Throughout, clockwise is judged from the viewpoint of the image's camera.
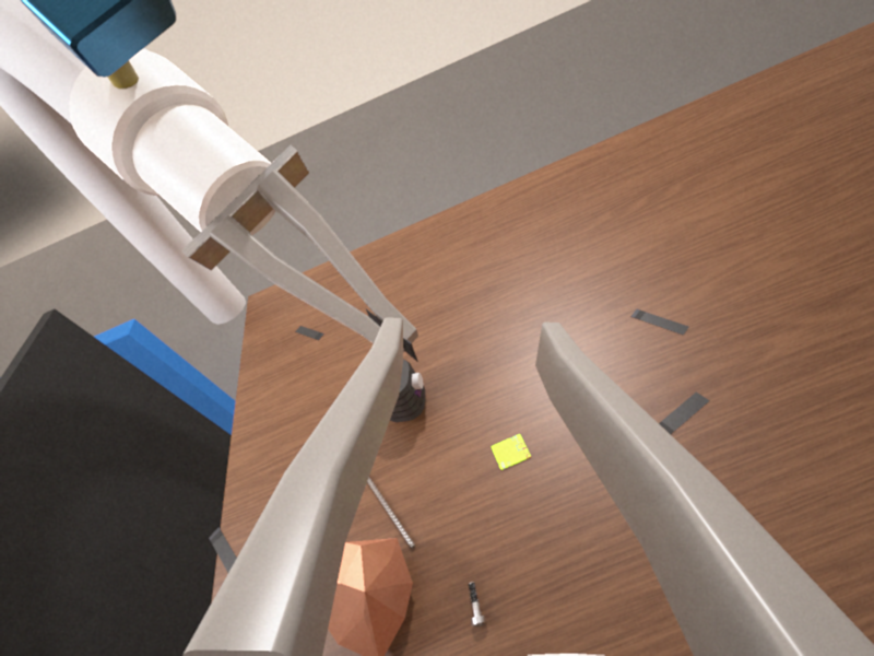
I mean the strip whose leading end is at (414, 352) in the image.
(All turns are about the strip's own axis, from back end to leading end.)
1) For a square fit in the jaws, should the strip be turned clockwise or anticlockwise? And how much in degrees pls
anticlockwise, 20°

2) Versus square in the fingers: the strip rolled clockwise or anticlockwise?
clockwise
